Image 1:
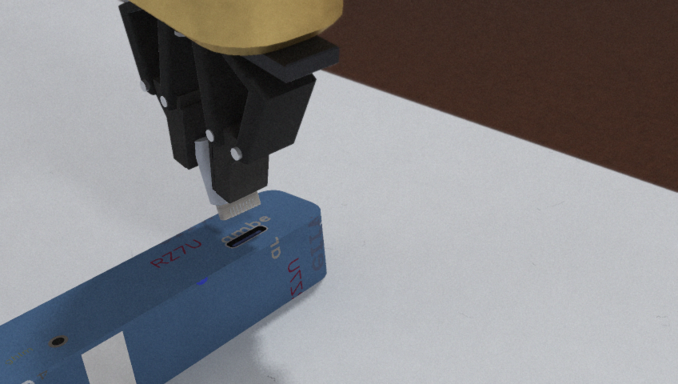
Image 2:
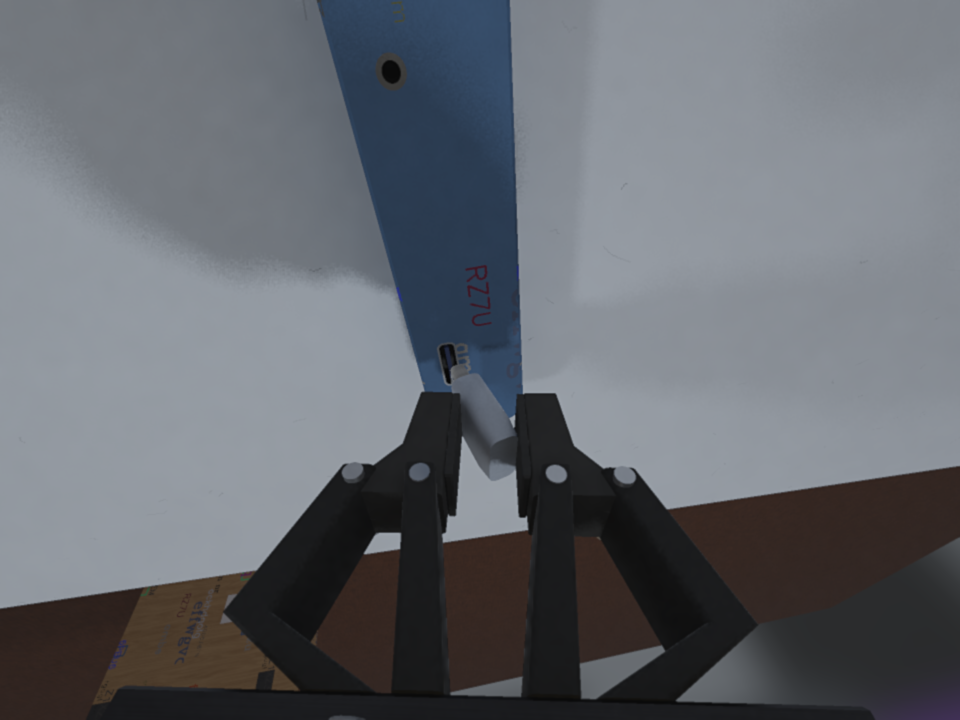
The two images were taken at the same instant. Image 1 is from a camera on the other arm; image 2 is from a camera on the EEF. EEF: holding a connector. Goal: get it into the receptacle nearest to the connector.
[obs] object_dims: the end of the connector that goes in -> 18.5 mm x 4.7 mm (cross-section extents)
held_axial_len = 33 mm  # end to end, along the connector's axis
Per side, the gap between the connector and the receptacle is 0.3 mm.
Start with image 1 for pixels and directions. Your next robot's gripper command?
Tilt the connector's rear end 7.5° right and 12.6° towards the camera, pivoting on its tip. Twist it 5.4° counterclockwise, as seen from its rear end. Shift the connector 1 mm right and 1 mm towards the camera. Then guide it straight in.
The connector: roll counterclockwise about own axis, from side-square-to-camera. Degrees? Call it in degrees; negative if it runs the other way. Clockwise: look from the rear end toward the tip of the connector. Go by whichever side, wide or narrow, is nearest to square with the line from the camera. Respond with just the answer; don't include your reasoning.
28.2
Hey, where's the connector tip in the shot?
(240, 211)
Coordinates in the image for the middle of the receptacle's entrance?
(246, 236)
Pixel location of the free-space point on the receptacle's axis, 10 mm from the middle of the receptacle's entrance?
(243, 215)
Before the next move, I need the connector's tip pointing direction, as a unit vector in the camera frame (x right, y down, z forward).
[0.24, 0.93, 0.27]
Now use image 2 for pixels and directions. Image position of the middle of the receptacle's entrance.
(449, 364)
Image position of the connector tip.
(458, 385)
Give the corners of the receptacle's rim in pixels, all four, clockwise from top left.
(438, 345), (453, 342), (460, 382), (446, 385)
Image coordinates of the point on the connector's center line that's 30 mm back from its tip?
(498, 451)
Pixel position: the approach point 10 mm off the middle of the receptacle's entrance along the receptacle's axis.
(453, 383)
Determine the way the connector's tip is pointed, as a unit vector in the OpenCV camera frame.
[-0.42, -0.58, 0.69]
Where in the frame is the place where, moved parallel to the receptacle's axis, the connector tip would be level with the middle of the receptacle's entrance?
(453, 364)
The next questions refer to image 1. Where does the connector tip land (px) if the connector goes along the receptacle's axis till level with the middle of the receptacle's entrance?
(244, 235)
